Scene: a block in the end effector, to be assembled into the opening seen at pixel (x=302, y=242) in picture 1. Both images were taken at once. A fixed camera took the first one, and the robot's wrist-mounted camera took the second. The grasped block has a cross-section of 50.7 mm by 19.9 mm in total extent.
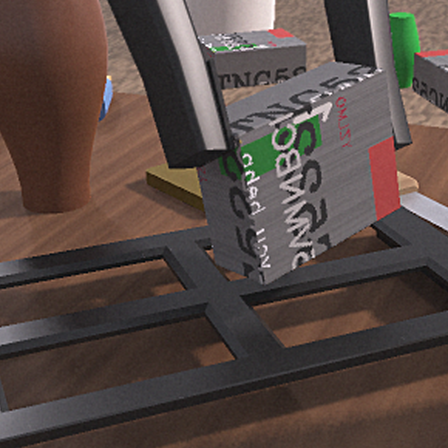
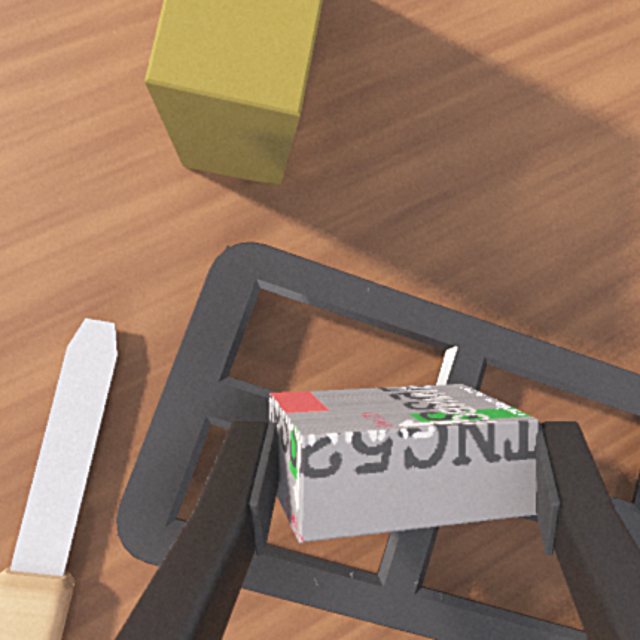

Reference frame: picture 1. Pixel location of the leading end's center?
(310, 236)
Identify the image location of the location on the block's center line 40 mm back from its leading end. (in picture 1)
(289, 96)
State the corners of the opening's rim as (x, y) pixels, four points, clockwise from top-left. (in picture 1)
(202, 242), (363, 212), (403, 242), (231, 277)
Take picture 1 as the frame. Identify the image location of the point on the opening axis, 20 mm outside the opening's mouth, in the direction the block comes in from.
(302, 181)
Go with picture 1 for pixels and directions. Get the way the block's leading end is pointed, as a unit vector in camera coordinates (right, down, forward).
[0.18, 0.90, 0.40]
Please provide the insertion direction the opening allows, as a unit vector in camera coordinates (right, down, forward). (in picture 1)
[0.03, 0.92, 0.40]
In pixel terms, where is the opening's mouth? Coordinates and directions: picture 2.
(295, 502)
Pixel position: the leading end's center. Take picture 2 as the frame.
(369, 427)
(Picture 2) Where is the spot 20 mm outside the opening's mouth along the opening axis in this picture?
(301, 524)
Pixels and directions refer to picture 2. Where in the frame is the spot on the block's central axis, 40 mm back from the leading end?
(425, 477)
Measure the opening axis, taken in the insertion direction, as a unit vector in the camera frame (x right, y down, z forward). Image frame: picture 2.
[-0.21, 0.13, 0.97]
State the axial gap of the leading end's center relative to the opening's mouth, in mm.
14.8 mm
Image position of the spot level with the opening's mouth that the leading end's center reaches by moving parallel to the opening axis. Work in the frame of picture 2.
(360, 418)
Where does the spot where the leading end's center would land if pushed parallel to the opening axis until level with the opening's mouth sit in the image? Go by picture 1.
(309, 284)
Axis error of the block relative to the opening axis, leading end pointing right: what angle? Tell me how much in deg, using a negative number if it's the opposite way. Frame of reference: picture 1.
9
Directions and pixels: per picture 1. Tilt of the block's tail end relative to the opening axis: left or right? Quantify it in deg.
Left, 9°
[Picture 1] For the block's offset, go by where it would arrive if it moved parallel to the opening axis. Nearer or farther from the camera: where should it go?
farther
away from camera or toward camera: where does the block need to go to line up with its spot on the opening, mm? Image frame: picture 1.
away from camera, 26.8 mm
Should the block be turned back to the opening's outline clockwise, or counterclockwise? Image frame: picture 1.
clockwise
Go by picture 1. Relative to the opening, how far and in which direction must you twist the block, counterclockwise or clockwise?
Twist it 19° clockwise.
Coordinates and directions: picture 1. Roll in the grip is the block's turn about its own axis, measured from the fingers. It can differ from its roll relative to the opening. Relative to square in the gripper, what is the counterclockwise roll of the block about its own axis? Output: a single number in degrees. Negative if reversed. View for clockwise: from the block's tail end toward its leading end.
-1
